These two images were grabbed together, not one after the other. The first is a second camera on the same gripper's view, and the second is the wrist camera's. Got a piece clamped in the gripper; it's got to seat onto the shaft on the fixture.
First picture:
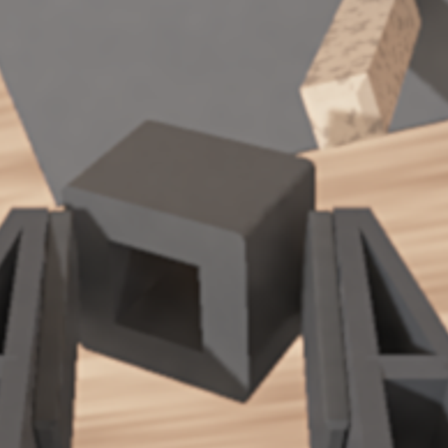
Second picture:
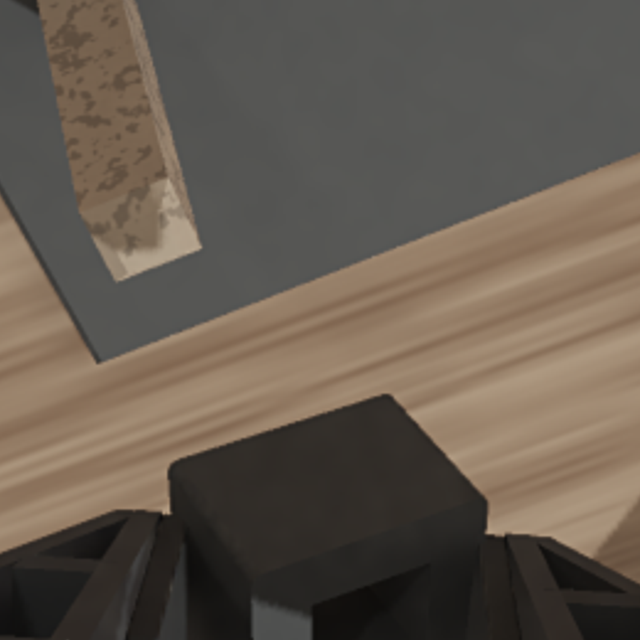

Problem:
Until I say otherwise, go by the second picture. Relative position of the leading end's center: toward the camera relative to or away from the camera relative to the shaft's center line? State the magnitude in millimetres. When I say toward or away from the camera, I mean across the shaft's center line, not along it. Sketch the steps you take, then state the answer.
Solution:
The second picture: leading end at [282, 519], shaft at [144, 241]
The first picture: leading end at [230, 219], shaft at [341, 117]
Let g be the gap along the axis, d the offset away from the second picture's camera, and s the offset to the right in the second picture
s ≈ 4.2 mm
In the second picture it looks 17.4 mm out along the axis: 0.6 g + 0.8 d - 0.02 s = 17.4
In the first picture it looks 10.1 mm out along the axis: 0.42 g - 0.81 d + 0.41 s = 10.1
Solving: g = 25.4 mm, d = 2.8 mm
So: 2.8 mm away
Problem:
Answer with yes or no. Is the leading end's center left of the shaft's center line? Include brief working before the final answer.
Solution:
Leading end at [282, 519], shaft at [144, 241]
Gap along the axis ≈ 25.4 mm
Pushed straight on, it lands at [212, 258]
Its miss has a component of 61.8 px right
Scale that way ≈ 14.74 px/mm
Offset = 61.8 / 14.74 = 4.2 mm
So: no
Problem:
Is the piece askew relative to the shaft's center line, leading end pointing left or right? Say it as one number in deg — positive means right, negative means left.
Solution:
-16
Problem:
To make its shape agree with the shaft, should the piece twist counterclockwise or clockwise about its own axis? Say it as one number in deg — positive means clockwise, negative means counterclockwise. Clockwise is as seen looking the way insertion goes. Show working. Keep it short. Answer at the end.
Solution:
Across its leading end, its midline runs from [171, 556] to [388, 483]
Matched to the shaft, that would run from [180, 584] to [383, 454]
So it's rolled about 19° clockwise
So: -19
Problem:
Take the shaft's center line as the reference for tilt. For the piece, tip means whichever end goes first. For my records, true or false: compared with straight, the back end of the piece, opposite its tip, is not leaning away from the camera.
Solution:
True
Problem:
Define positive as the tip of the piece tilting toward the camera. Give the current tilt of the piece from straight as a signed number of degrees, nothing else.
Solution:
-2
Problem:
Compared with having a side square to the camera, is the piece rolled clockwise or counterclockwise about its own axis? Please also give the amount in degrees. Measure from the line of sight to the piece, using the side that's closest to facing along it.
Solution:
27° clockwise
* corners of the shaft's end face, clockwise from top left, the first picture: [314, 103], [355, 93], [367, 132], [327, 141]
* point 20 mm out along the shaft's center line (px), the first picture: [302, 217]
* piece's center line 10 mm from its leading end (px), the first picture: [162, 289]
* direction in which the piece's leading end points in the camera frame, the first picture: [0.50, -0.48, 0.72]
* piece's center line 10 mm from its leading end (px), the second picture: [362, 622]
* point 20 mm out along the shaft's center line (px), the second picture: [190, 442]
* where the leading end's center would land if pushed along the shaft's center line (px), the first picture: [292, 93]
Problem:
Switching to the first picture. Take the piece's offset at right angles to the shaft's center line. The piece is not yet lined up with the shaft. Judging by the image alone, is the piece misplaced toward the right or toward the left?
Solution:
Toward the left
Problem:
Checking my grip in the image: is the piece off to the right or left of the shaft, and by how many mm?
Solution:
Left, 5.0 mm
